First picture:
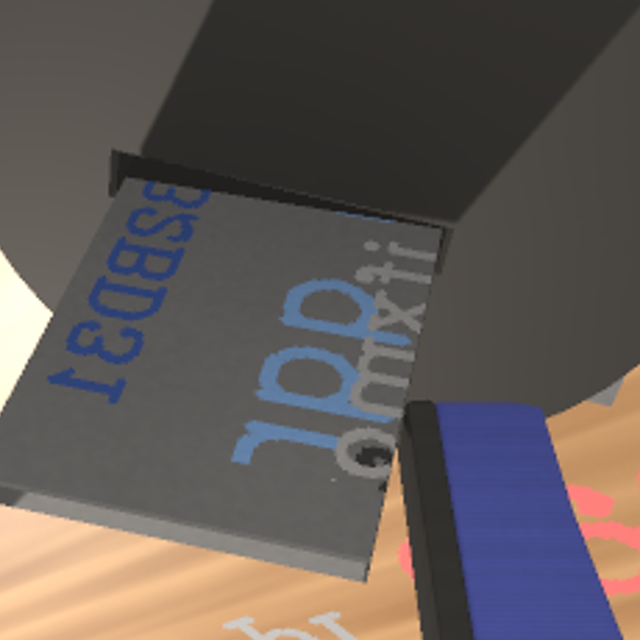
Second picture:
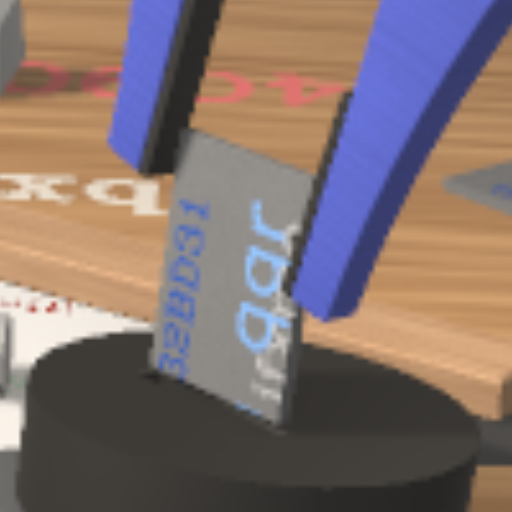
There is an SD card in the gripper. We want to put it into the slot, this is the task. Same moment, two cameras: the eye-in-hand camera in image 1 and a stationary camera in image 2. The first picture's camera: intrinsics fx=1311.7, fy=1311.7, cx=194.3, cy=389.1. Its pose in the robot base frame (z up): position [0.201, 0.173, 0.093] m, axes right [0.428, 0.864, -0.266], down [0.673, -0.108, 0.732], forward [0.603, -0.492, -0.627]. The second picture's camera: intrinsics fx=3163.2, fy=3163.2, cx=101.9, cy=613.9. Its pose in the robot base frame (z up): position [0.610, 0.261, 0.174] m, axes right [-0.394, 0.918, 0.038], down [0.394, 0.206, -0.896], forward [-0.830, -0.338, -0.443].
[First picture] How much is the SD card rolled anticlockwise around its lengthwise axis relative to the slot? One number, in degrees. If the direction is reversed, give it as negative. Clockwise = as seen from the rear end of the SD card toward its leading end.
4.6
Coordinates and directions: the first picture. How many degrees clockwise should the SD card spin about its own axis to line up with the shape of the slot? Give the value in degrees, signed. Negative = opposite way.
4.6
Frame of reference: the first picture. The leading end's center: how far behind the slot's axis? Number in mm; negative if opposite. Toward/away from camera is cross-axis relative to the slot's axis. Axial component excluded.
-1
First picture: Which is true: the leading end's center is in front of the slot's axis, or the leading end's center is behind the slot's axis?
In front
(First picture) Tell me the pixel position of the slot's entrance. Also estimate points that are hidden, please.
(275, 211)
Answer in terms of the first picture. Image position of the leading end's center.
(280, 212)
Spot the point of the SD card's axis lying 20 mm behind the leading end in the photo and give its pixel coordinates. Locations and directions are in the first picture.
(213, 391)
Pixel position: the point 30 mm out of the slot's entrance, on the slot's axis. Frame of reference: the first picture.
(168, 498)
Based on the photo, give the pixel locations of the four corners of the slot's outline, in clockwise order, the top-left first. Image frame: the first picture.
(116, 154), (446, 231), (436, 268), (114, 193)
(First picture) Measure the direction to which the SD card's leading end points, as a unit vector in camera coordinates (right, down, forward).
[0.26, -0.67, 0.70]
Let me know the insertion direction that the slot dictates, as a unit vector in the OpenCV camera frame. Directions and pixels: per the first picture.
[0.26, -0.67, 0.70]
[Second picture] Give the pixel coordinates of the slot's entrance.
(209, 401)
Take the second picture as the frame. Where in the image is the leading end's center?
(218, 393)
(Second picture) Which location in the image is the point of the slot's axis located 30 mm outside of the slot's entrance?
(240, 176)
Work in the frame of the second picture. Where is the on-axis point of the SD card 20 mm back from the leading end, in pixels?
(238, 244)
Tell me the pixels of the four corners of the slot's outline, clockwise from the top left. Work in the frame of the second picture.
(138, 371), (160, 368), (283, 433), (261, 436)
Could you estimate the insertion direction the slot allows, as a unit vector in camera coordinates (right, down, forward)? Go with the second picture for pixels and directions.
[-0.12, 0.91, 0.39]
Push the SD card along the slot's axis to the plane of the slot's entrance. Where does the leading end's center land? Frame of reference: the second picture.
(217, 402)
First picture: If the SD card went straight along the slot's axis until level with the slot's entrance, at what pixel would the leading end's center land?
(283, 204)
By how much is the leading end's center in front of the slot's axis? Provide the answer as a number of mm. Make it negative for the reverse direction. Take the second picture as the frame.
0
